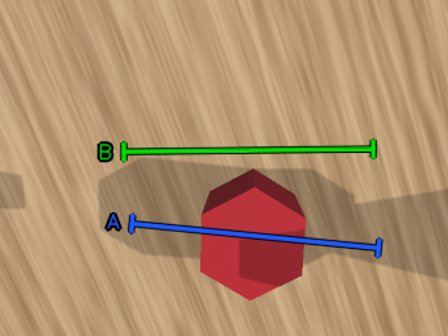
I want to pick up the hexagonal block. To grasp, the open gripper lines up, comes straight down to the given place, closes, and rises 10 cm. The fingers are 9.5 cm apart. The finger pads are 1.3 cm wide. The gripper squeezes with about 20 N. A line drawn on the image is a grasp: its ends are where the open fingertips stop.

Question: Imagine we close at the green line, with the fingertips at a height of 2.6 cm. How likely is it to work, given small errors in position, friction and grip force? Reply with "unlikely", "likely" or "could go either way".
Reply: unlikely
